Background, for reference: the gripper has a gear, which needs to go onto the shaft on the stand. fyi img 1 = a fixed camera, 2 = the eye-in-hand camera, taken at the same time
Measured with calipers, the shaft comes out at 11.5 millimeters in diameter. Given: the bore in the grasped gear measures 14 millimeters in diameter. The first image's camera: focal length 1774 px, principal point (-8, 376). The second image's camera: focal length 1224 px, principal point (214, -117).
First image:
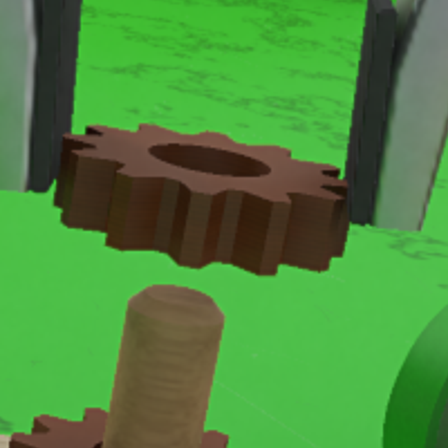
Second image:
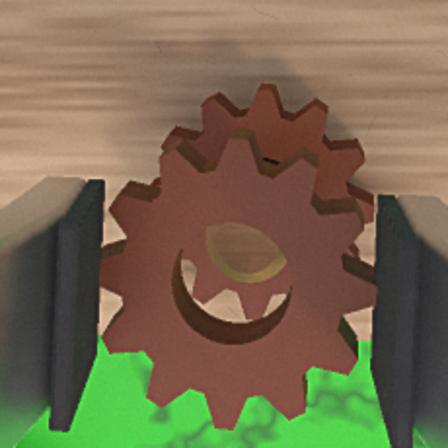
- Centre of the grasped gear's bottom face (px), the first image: (196, 229)
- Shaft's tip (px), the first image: (179, 295)
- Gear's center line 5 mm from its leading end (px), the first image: (204, 187)
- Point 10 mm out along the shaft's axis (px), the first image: (194, 211)
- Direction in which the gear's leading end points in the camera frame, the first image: [-0.14, 0.93, 0.34]
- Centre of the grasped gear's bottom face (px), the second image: (237, 264)
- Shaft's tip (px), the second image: (247, 242)
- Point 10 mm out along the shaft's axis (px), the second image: (241, 263)
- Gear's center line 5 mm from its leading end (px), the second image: (233, 276)
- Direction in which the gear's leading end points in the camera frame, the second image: [0.11, 0.04, 0.99]
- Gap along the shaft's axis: 7.8 mm
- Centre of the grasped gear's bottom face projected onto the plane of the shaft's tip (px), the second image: (242, 248)
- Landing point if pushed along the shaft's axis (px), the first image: (184, 294)
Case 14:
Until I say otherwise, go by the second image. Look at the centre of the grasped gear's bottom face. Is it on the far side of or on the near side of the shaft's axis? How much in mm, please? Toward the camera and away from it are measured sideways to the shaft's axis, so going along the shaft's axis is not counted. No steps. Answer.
Far side, 0.9 mm
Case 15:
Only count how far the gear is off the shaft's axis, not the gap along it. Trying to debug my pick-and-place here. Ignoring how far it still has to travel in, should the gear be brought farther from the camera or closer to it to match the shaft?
Closer
